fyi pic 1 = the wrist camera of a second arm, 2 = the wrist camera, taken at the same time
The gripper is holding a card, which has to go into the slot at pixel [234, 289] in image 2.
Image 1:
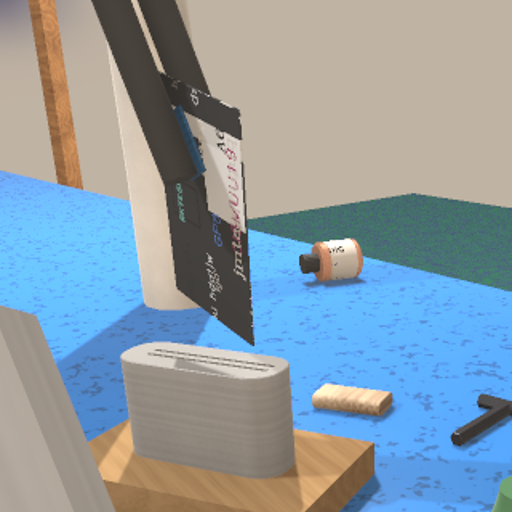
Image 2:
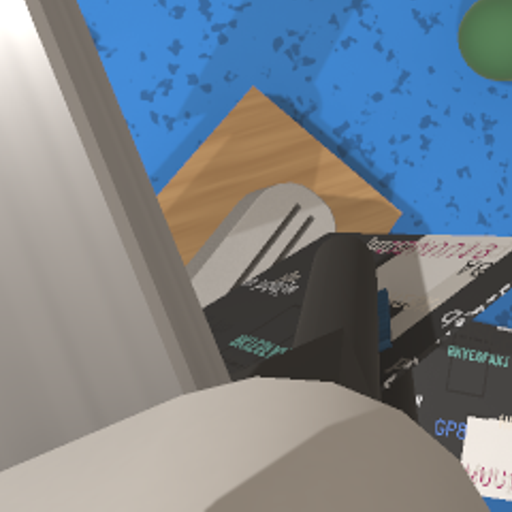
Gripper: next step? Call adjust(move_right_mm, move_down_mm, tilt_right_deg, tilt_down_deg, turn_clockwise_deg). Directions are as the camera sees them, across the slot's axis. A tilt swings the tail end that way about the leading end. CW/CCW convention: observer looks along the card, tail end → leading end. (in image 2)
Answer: adjust(0.6, 1.9, -14, 0, -25)
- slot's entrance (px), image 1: (213, 357)
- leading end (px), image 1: (213, 316)
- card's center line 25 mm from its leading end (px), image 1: (208, 257)
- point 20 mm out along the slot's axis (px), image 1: (208, 308)
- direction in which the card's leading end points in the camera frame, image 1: [-0.06, 0.81, 0.59]
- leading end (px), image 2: (240, 287)
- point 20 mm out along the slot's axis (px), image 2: (244, 296)
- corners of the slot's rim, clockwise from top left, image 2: (295, 204), (300, 208), (165, 384), (159, 380)
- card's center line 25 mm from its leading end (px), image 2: (284, 295)
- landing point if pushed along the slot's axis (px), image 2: (232, 282)
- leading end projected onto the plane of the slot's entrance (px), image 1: (217, 356)
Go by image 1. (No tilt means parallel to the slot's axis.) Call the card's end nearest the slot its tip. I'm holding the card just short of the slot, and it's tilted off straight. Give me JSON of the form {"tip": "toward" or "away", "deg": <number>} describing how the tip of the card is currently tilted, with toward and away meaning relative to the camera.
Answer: {"tip": "away", "deg": 14.4}
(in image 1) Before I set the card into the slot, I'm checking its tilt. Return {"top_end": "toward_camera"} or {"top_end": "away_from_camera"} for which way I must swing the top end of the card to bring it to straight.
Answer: {"top_end": "away_from_camera"}
